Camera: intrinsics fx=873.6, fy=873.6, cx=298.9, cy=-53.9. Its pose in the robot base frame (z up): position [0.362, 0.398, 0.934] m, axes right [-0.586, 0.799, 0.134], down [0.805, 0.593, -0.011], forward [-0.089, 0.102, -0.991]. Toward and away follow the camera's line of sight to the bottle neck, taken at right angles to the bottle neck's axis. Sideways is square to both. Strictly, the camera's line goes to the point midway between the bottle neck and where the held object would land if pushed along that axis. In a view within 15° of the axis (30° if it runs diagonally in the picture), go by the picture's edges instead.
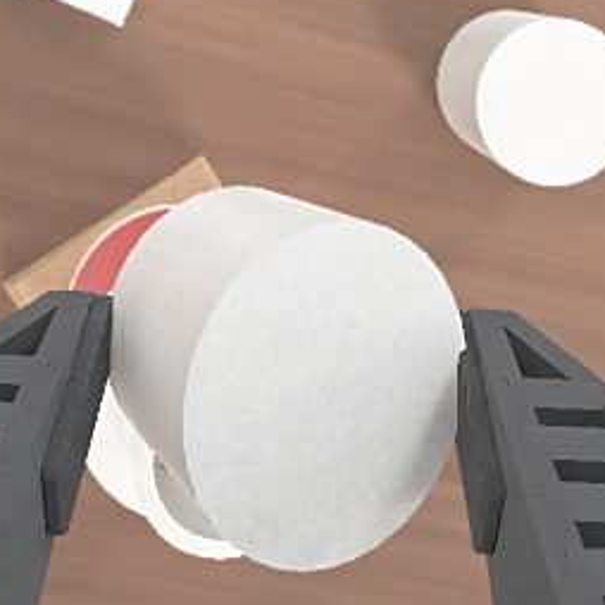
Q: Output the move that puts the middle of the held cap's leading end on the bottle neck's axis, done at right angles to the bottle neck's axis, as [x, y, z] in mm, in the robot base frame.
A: [12.6, 12.0, 1.2]
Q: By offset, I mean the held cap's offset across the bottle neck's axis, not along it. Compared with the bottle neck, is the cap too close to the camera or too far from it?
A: Too close
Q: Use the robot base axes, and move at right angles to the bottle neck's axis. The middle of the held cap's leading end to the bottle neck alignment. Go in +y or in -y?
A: +y
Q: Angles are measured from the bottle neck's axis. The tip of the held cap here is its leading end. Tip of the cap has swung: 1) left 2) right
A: 1
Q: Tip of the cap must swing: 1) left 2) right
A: 2
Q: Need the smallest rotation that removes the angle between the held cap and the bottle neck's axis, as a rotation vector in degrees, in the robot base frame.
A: [9, 8, 1]
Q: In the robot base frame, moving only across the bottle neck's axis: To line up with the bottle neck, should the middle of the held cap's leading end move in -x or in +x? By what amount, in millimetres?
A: 12.6 mm +x
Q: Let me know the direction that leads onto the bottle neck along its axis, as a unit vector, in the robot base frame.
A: [0.16, -0.06, -0.99]
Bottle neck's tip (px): [235, 452]
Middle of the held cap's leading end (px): [229, 318]
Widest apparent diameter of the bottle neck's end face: 211 px
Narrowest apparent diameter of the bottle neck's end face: 180 px
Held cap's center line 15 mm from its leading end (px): [296, 362]
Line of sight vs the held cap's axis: 28°
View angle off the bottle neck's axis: 27°
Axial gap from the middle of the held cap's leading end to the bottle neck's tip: 8.3 mm
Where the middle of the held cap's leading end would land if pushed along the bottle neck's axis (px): [215, 296]
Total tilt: 12°
